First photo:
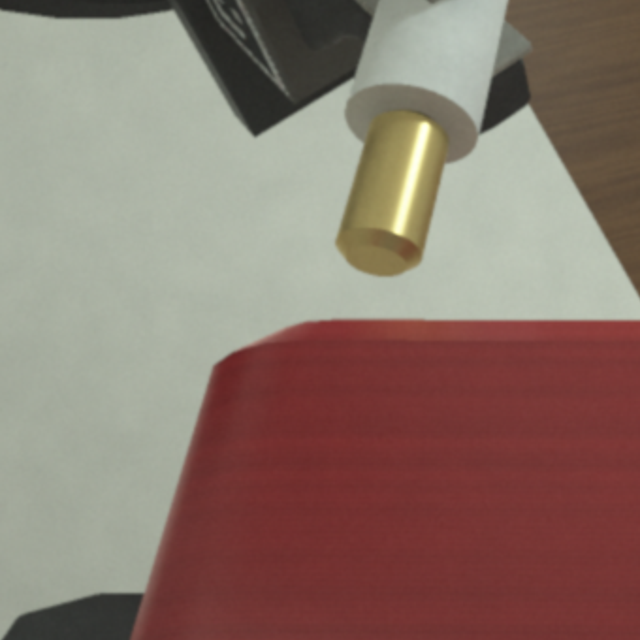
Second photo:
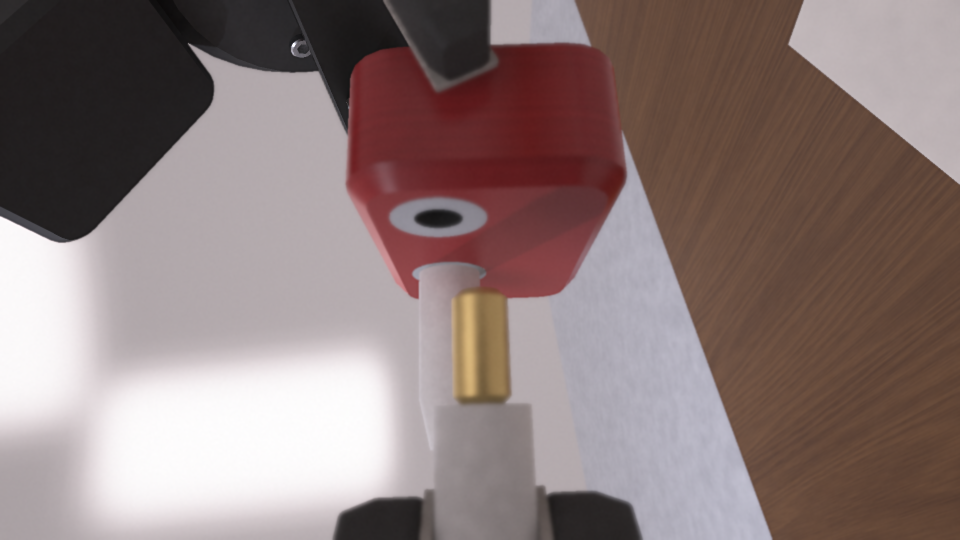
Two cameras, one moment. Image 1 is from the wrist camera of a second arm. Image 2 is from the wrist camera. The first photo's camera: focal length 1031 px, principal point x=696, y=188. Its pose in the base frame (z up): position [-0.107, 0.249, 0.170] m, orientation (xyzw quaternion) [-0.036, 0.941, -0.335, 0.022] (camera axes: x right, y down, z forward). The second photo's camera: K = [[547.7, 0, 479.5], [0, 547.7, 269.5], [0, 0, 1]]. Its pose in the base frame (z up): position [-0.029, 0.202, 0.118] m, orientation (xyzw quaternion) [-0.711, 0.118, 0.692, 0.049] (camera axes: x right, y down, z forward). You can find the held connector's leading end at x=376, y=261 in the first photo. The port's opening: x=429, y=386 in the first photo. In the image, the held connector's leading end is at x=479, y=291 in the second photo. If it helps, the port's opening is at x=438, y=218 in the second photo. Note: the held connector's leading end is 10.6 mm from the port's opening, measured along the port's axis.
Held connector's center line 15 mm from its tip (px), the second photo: x=483, y=450
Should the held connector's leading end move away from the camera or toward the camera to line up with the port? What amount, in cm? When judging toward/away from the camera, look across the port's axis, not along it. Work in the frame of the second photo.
0.6 cm away
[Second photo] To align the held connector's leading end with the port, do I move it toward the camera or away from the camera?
Away
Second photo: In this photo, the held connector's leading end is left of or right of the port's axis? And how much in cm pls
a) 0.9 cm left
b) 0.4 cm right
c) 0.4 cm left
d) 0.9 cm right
b
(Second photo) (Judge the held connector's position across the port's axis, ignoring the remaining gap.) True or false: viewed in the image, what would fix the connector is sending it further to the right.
False
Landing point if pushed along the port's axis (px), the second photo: x=476, y=194
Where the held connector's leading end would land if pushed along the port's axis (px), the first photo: x=342, y=418
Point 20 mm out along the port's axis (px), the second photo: x=440, y=395
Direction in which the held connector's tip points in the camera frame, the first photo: [-0.05, 0.82, -0.57]
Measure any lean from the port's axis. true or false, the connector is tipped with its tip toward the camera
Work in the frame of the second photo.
true
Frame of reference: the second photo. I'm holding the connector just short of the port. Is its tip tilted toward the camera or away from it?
Toward the camera.
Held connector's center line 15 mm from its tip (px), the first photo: x=423, y=83
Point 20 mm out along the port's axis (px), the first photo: x=476, y=103
